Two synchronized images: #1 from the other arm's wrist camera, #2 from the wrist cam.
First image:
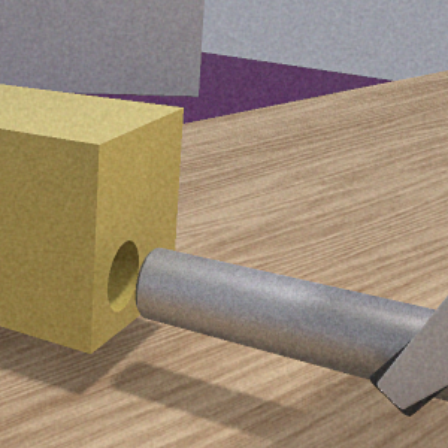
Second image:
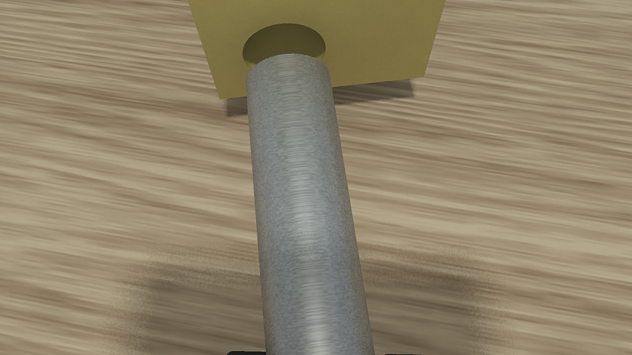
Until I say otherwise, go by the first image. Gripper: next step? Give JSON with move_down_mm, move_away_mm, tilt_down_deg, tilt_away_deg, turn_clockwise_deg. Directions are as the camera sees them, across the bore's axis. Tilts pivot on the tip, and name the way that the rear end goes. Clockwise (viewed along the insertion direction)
{"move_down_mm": 0.1, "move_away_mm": 0.0, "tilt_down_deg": 0, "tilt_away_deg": 0, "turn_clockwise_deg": 0}
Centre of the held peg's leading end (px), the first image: [148, 282]
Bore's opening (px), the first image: [123, 275]
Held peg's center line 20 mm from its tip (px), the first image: [241, 305]
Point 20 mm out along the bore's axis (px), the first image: [212, 298]
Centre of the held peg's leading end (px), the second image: [287, 77]
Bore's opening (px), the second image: [284, 52]
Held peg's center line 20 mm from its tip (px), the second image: [298, 173]
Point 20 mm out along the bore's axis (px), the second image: [295, 143]
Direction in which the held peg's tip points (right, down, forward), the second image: [-0.12, -0.90, 0.43]
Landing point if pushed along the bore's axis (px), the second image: [284, 52]
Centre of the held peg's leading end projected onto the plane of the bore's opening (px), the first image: [123, 275]
